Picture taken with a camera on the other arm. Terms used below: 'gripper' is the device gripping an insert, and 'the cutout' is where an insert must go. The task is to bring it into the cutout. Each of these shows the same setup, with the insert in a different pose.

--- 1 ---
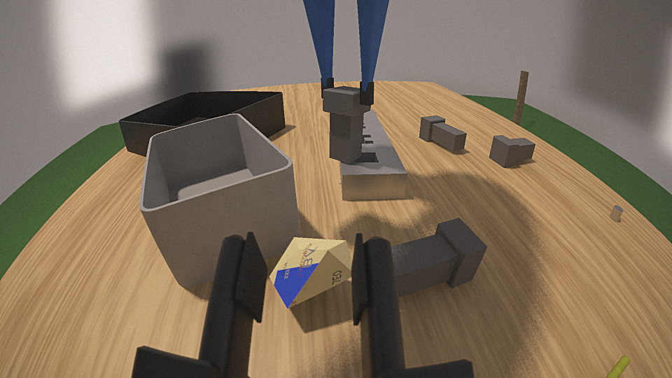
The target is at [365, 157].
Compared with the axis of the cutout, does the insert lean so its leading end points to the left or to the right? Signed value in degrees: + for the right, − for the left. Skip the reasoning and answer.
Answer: -2

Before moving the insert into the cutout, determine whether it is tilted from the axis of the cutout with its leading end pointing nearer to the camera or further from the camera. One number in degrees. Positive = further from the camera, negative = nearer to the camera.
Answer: -2

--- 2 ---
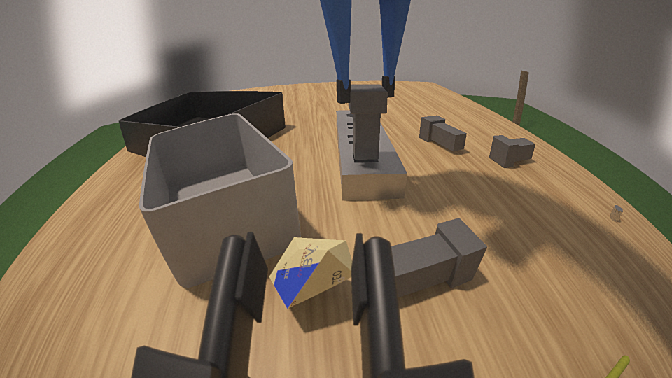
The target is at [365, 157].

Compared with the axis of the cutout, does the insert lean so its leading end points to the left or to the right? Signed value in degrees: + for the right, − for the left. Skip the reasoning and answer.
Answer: 0

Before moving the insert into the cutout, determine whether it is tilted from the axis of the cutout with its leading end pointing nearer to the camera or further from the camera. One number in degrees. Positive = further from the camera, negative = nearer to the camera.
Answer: 0

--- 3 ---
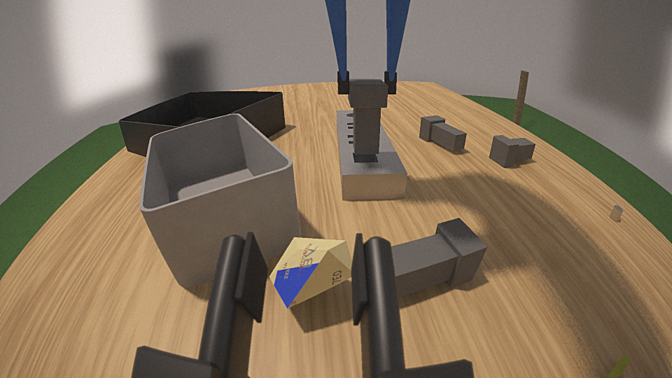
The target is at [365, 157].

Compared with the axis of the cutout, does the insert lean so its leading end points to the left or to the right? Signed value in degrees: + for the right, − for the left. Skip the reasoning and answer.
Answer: 0

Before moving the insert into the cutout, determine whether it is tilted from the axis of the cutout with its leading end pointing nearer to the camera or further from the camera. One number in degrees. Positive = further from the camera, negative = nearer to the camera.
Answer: 0

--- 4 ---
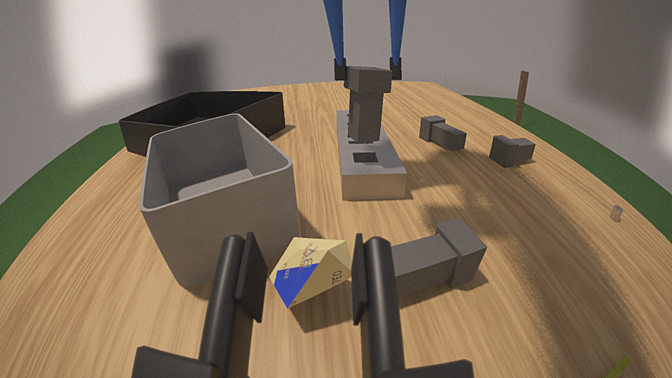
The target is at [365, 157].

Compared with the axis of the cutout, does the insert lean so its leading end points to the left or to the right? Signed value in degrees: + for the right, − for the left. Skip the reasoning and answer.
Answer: -3

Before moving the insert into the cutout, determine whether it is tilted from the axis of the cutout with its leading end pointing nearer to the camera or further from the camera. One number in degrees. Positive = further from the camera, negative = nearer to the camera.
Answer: -4

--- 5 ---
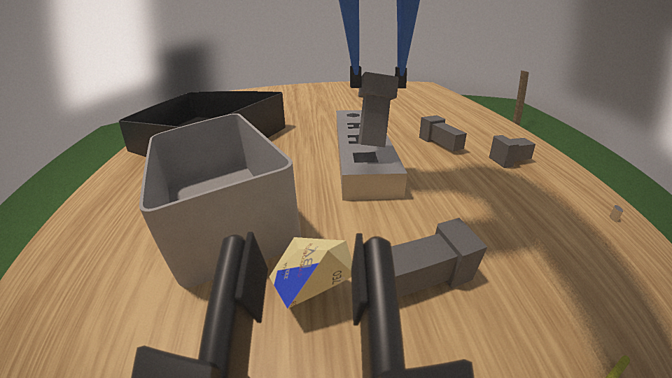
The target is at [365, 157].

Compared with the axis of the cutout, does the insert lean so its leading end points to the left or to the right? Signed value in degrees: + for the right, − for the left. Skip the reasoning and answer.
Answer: -5

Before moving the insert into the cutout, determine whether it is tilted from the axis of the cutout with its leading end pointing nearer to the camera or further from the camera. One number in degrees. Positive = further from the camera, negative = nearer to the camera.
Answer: -20

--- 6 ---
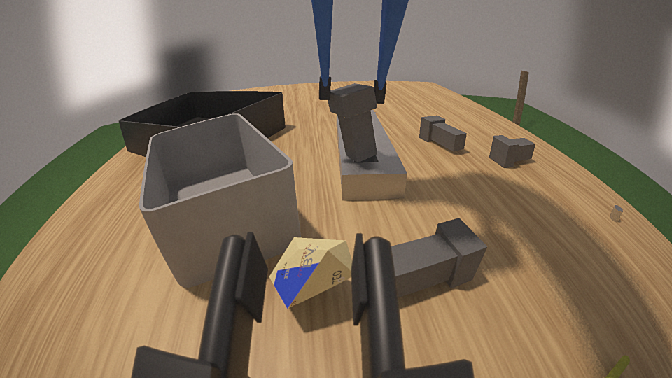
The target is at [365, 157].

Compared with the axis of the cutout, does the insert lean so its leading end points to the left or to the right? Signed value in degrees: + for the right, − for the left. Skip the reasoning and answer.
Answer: 10

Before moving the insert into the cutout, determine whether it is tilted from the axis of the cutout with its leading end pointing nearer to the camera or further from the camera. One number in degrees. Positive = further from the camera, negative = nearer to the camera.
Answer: 2

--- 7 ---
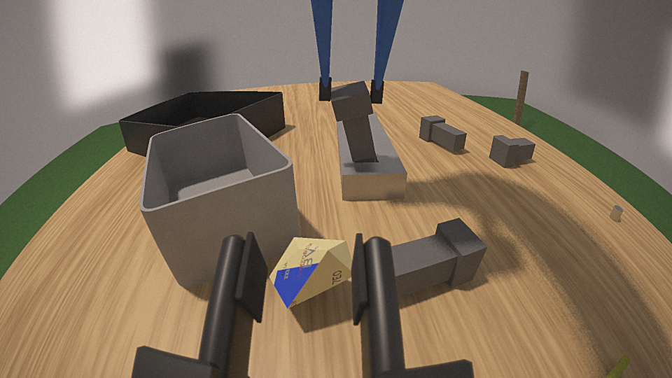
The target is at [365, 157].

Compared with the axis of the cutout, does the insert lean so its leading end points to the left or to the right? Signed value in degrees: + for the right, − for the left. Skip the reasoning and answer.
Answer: 12

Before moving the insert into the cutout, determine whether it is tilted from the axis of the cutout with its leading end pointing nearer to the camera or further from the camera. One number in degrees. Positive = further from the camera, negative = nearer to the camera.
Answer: 10

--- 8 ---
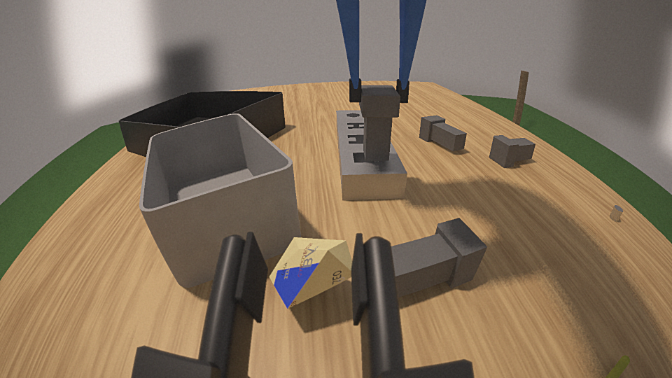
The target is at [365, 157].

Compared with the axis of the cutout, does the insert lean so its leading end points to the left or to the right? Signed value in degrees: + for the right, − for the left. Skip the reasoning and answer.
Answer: 0

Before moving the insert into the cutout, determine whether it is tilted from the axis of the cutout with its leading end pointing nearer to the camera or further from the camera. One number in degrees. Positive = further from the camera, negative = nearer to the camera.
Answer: 5
